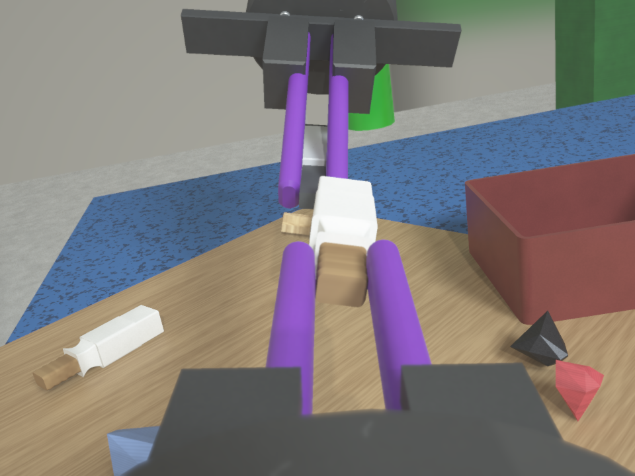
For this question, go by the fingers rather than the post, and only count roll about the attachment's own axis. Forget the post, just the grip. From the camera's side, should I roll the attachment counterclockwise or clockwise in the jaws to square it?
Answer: counterclockwise
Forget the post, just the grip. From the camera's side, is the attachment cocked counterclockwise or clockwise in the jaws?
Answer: clockwise
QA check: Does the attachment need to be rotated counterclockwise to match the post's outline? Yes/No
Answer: Yes
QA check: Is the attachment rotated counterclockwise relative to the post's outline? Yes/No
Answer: No
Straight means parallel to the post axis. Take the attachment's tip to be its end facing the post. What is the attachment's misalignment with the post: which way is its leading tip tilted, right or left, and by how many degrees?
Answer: Right, 2 degrees
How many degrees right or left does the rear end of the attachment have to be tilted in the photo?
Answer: 2° right.
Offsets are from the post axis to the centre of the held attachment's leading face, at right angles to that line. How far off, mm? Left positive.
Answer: -11 mm
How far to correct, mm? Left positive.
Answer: 11 mm
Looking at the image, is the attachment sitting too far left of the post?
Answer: No
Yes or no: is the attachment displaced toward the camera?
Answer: Yes
